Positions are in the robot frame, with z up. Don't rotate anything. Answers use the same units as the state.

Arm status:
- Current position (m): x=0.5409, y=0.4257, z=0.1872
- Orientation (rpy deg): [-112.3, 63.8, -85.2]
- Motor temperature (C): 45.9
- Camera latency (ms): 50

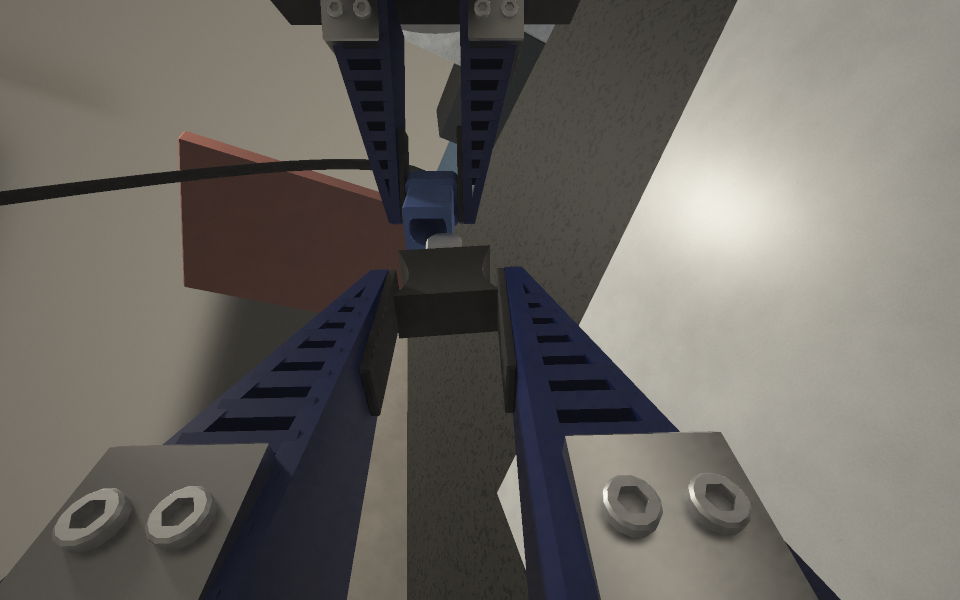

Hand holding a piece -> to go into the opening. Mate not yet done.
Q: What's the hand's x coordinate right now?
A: 0.5409
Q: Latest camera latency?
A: 50 ms
